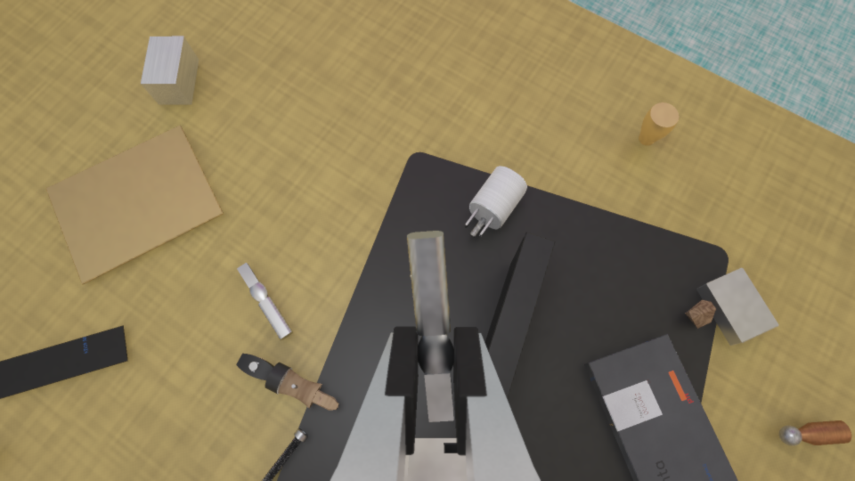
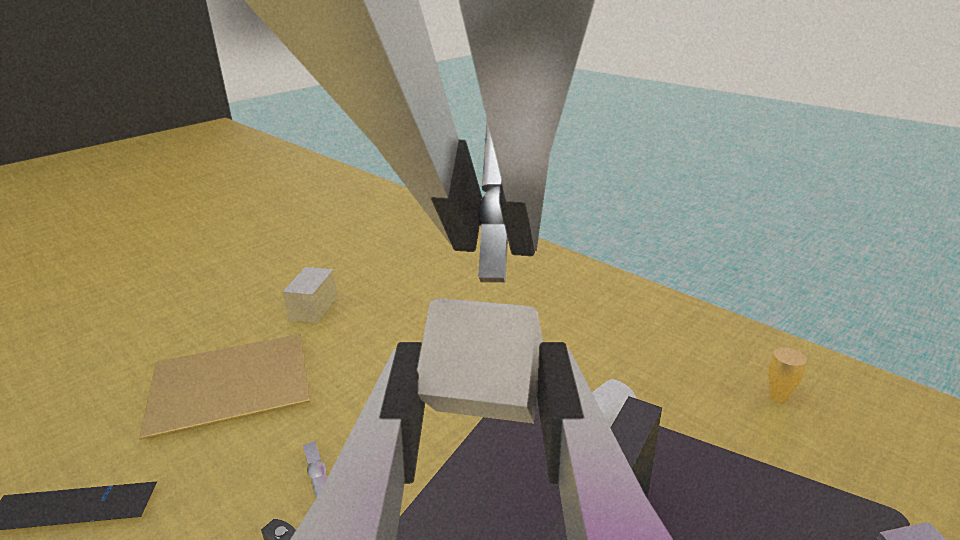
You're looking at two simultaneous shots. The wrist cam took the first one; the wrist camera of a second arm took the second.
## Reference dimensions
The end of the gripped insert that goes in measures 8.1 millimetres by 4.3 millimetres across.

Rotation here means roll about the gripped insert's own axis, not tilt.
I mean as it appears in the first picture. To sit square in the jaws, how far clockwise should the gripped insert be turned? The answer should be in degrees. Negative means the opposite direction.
0

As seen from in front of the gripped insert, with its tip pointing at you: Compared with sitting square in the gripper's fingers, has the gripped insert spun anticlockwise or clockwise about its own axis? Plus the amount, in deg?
0°
